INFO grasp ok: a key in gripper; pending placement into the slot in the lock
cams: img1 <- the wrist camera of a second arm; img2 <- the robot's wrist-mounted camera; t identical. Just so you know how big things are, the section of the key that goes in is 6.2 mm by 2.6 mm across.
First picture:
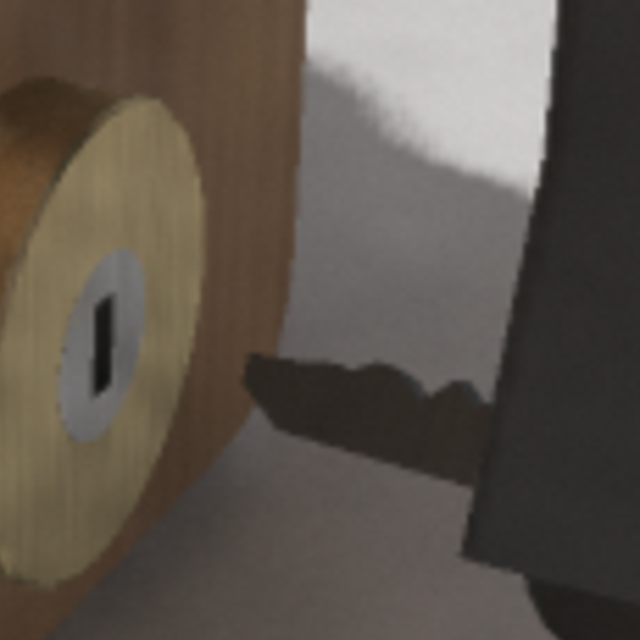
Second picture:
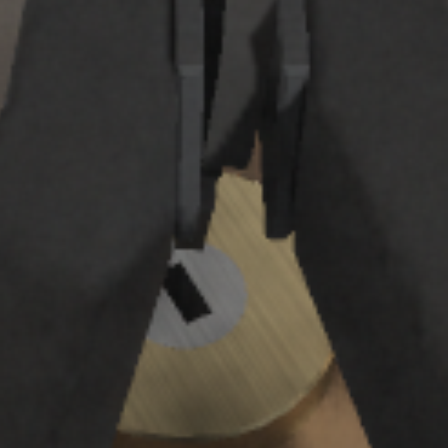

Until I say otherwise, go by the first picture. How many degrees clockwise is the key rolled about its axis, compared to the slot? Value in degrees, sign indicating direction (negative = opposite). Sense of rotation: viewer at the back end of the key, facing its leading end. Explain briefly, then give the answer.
Across its leading end, its midline runs from (250, 383) to (258, 353)
Matched to the slot, that would run from (253, 382) to (255, 355)
So it's rolled about 28° clockwise
Answer: 28
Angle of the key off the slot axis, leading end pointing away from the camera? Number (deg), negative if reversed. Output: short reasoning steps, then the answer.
If it were straight, the key would be seen about 71° from end-on
It's seen about 65° from end-on
Its back end leans 71 - 65 = 6° closer to the camera, so its leading end points farther from the camera
Answer: 6
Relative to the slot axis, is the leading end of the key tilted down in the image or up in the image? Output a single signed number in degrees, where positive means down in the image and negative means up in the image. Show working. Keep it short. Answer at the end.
Leading end at (254, 368)
10 mm back along its center line: (405, 412)
If it were straight, that would be at (412, 405)
The difference has a component of 8.2 px down in the image
At about 17.07 px/mm, that's 8.2 / 17.07 = 0.5 mm
Its back end leans asin(0.5 / 10) = 3° that way, so its leading end points up in the image
Answer: -3
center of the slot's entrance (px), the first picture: (102, 345)
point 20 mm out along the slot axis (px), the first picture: (411, 418)
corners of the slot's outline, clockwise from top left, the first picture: (93, 307), (114, 289), (111, 382), (91, 401)
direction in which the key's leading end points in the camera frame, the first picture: [-0.86, -0.24, 0.45]
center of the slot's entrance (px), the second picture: (183, 292)
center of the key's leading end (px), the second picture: (188, 241)
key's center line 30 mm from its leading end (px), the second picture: (230, 11)
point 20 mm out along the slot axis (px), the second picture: (186, 169)
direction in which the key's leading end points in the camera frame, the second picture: [-0.09, 0.70, 0.71]
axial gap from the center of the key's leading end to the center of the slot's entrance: 10.0 mm
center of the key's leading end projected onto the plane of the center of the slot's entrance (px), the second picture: (187, 299)
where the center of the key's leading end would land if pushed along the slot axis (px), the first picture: (103, 333)
